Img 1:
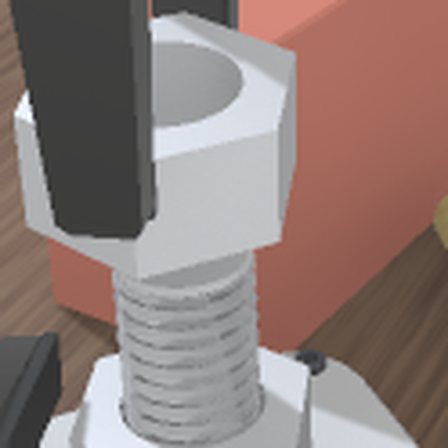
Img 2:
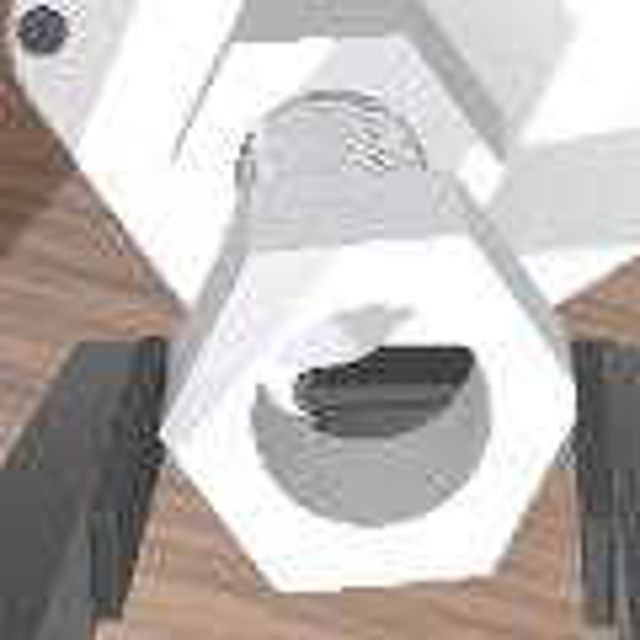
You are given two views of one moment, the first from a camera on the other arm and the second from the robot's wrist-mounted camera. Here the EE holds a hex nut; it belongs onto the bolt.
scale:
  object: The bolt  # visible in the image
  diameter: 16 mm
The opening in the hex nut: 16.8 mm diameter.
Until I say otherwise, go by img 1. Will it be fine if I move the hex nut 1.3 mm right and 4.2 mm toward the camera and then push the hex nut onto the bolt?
Not yet. That move goes the wrong way. Tilt the hex nut's rear end 5° away from the camera, pivoting on its leading end. Move the hex nut 1.3 mm right and 4.2 mm away from the camera. Then slide it straight on.
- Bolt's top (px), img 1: [182, 251]
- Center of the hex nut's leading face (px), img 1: [166, 194]
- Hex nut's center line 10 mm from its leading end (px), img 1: [161, 113]
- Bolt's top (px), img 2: [315, 280]
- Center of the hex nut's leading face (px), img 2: [365, 337]
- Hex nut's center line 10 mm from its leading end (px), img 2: [370, 395]
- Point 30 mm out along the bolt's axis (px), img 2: [284, 468]
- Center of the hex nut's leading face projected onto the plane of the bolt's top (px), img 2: [371, 282]
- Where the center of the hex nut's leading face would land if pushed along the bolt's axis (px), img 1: [172, 273]
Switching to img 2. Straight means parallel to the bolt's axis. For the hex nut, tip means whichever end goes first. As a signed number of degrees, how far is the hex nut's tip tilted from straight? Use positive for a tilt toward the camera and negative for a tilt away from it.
-3°
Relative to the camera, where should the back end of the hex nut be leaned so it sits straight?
Away from the camera
